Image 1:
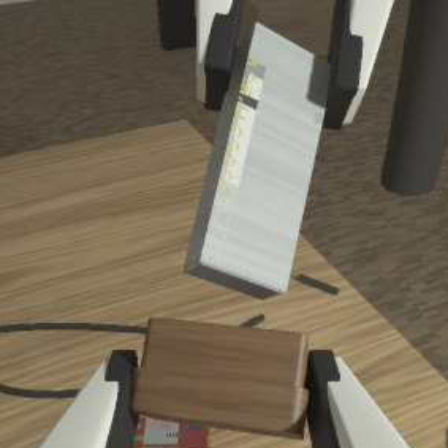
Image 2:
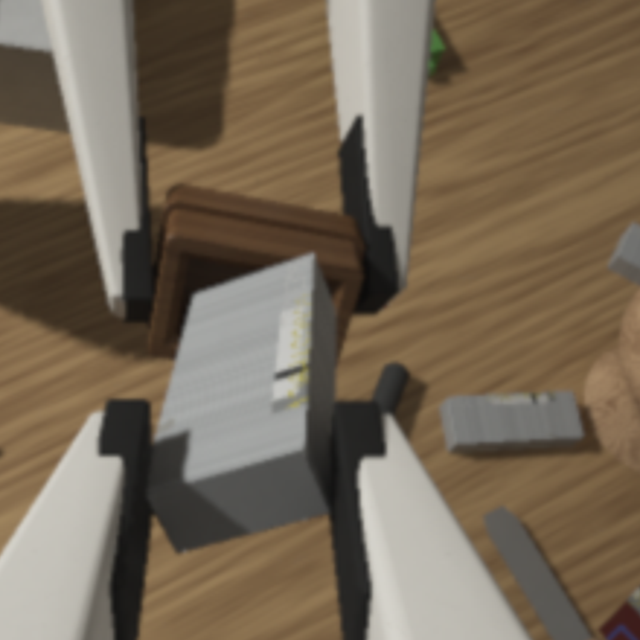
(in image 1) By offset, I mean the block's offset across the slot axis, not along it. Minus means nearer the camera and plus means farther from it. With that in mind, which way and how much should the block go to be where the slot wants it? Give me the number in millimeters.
+9 mm
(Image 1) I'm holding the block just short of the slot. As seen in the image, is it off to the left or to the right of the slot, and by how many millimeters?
To the left, 2 mm
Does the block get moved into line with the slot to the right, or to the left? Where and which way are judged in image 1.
right
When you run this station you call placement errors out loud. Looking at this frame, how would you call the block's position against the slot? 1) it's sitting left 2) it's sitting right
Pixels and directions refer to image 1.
1
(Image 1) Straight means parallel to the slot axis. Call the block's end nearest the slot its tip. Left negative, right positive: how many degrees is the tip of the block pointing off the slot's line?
-4.3°
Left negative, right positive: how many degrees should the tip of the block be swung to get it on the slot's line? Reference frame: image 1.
4.3°
